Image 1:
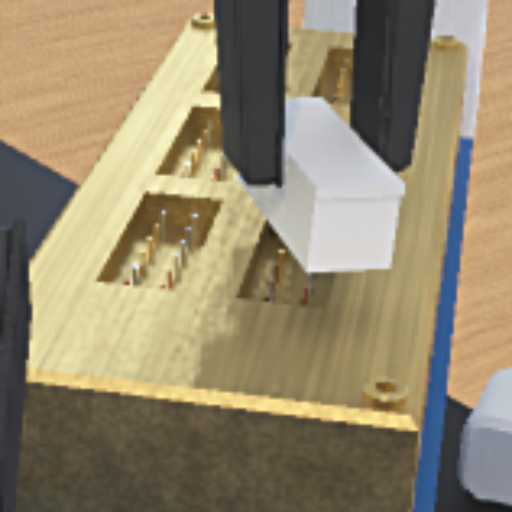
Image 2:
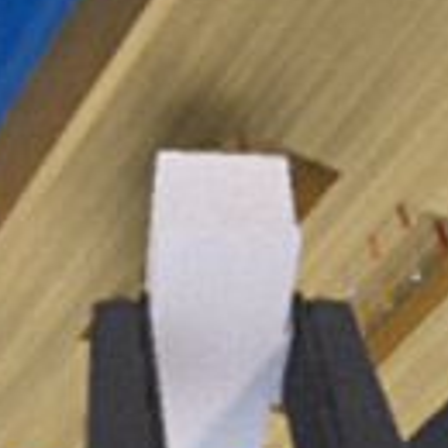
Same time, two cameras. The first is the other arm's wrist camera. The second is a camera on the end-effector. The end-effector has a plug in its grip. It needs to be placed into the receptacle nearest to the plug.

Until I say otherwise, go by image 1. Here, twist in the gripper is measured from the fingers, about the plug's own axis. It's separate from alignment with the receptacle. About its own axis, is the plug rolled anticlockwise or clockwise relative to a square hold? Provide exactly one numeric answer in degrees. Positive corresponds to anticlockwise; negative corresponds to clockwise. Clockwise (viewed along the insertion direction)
0
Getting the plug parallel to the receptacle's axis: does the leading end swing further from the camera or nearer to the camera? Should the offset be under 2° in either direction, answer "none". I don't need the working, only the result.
none
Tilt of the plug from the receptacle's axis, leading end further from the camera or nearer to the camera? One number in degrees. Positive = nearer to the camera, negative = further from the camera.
1
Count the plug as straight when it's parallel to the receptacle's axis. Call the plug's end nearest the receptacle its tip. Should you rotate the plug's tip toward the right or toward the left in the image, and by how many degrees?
Toward the right, 3°
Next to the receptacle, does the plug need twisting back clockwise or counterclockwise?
clockwise
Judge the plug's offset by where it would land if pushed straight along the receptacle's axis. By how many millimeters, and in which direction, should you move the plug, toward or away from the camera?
2.8 mm away from the camera
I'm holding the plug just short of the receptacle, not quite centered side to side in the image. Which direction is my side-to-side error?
Rightward.
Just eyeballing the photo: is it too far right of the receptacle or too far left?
It's too far right.
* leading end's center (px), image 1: (309, 223)
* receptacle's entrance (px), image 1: (296, 253)
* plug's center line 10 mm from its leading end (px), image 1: (315, 169)
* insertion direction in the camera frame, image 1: [-0.03, 0.92, 0.40]
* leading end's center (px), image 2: (204, 279)
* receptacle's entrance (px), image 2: (203, 260)
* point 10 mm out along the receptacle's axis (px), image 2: (210, 313)
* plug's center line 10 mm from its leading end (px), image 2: (208, 335)
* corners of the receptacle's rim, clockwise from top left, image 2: (237, 126), (342, 172), (173, 374), (77, 338)
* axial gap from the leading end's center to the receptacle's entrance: 7.3 mm
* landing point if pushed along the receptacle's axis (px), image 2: (199, 240)
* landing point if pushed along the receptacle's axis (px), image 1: (306, 261)
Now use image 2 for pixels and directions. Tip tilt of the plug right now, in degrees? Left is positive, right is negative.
-3°
